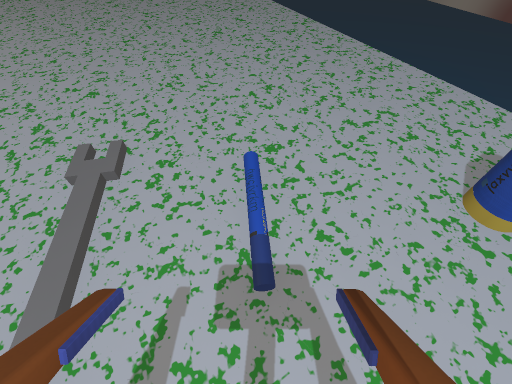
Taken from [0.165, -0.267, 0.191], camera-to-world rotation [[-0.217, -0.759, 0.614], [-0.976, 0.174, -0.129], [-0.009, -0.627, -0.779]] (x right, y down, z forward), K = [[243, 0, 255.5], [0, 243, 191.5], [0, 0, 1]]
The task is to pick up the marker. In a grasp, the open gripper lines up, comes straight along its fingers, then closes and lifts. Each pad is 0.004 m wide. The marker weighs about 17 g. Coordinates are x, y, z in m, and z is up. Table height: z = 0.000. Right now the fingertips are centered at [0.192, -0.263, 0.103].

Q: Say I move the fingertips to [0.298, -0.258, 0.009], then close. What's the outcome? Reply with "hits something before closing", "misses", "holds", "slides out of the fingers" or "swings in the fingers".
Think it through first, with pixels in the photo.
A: Open fingertips: [176, 208] and [256, 207]
Their height above the table: 0.009 m
Way in: a finger hits the marker at [257, 214].
Answer: hits something before closing
